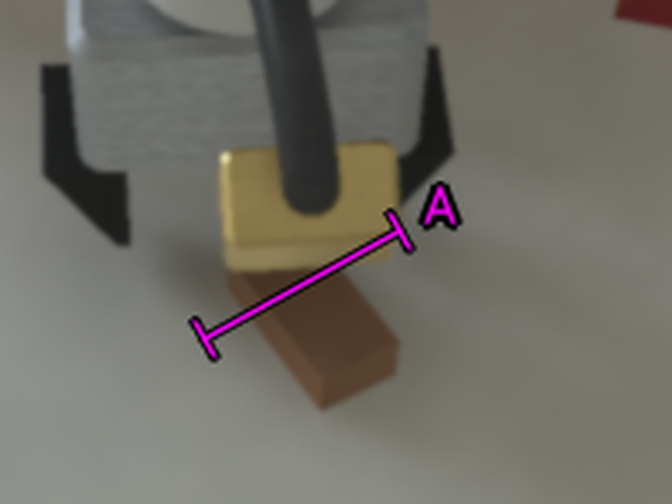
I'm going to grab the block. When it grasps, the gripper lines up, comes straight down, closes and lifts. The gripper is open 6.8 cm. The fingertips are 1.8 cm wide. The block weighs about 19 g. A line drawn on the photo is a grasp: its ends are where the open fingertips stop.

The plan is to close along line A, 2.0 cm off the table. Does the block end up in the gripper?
No.
